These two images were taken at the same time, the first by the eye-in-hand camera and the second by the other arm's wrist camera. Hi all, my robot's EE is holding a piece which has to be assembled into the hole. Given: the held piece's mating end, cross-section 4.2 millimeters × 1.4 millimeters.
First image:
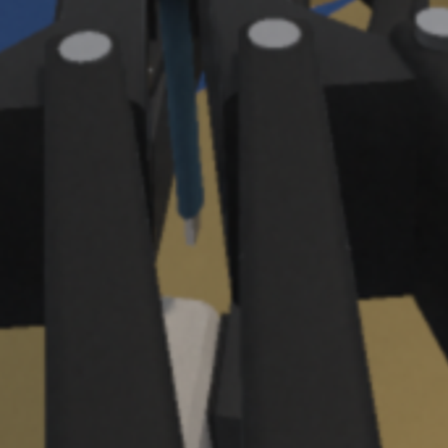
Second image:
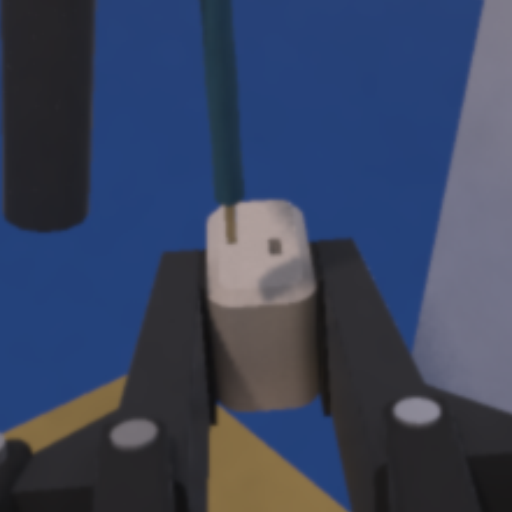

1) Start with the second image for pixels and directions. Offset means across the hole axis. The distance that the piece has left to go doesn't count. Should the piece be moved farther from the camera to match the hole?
Yes
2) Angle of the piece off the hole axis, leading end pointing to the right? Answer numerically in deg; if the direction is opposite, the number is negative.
0
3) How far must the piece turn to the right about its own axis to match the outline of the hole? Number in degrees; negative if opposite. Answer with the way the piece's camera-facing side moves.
3
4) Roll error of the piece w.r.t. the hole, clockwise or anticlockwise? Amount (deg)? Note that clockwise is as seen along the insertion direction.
clockwise, 3 deg
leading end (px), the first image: [193, 235]
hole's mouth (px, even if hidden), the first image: [140, 359]
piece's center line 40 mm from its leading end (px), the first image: [175, 16]
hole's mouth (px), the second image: [275, 246]
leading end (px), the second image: [232, 236]
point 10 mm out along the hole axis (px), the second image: [271, 189]
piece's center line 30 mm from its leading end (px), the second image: [217, 25]
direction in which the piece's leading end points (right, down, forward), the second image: [0.05, 0.91, 0.41]
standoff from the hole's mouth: 10.5 mm
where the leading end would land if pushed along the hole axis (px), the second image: [237, 300]
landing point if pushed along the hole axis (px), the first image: [197, 285]
